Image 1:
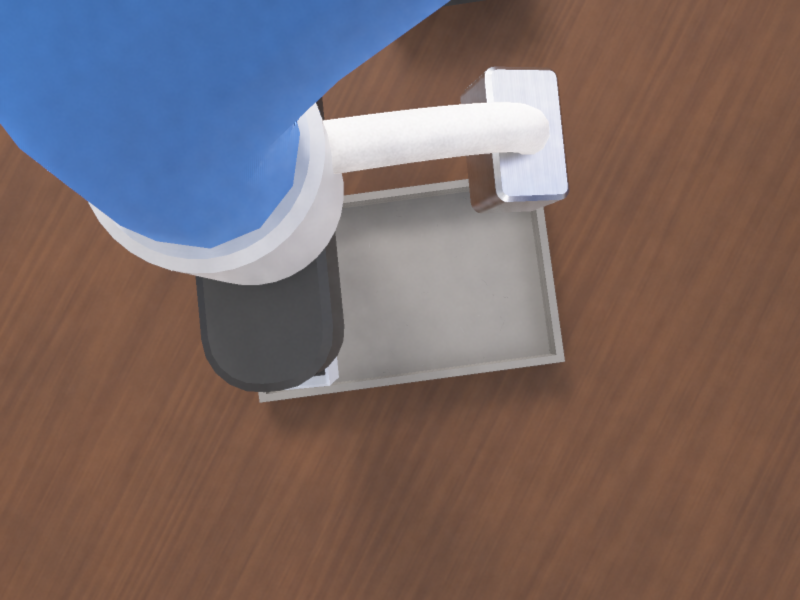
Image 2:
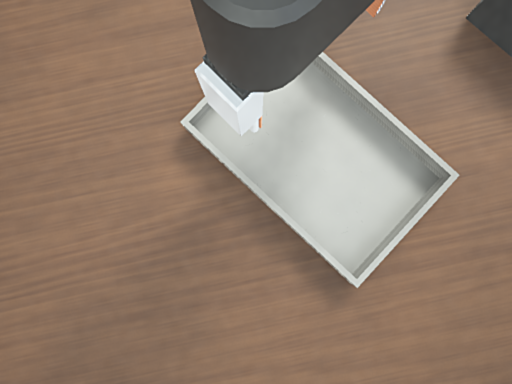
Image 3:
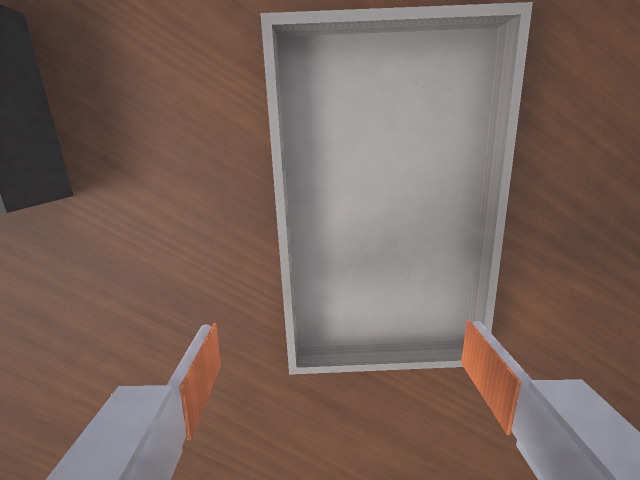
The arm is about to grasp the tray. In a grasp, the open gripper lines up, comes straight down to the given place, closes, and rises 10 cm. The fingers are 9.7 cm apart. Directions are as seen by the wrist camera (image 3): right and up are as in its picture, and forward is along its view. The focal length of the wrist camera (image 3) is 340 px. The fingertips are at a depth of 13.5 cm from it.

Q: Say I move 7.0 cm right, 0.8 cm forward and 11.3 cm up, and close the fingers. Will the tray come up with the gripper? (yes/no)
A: yes

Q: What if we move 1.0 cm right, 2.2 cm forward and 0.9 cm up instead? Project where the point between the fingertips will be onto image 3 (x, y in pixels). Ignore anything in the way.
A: [360, 310]

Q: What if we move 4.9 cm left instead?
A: [217, 343]

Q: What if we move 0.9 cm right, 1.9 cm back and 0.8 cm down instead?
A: [373, 382]
